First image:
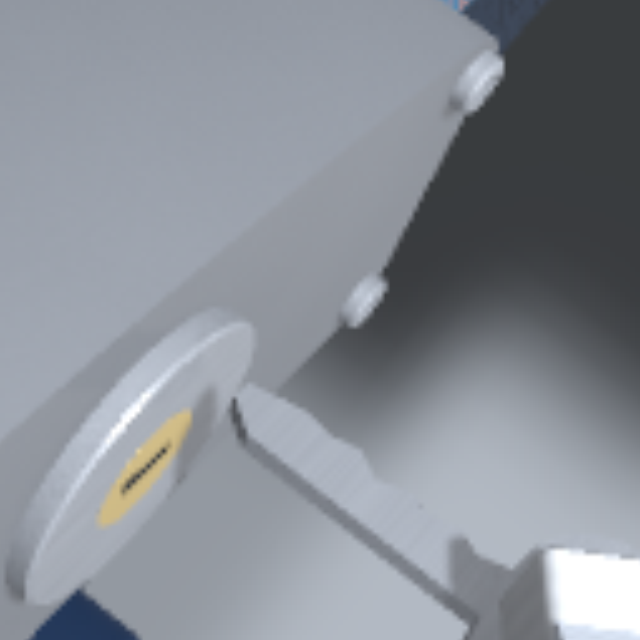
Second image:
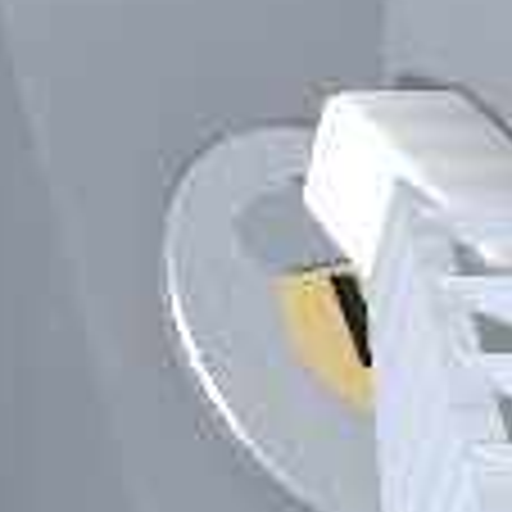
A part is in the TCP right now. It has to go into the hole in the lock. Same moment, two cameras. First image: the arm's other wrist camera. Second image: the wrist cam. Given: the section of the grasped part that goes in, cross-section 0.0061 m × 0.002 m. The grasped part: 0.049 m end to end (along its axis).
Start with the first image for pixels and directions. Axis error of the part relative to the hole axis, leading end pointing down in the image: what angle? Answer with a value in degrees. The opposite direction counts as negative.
0
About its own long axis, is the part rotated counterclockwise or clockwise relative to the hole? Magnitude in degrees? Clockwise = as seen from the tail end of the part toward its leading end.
0°
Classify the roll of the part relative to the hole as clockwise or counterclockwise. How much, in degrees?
0°
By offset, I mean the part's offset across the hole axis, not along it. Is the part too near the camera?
Yes
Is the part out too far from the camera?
No
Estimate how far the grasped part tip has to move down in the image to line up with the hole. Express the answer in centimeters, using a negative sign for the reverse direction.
+0.92
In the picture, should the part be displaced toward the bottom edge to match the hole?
Yes
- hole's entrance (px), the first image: (145, 468)
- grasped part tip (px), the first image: (238, 396)
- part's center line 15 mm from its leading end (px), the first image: (386, 511)
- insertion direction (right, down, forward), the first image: [-0.79, -0.61, -0.02]
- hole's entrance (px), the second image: (358, 320)
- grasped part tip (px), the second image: (249, 234)
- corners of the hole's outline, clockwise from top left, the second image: (327, 274), (354, 274), (390, 367), (362, 367)
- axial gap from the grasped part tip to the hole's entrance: 0.32 cm
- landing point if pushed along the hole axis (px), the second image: (230, 240)
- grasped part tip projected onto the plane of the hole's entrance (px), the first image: (208, 372)
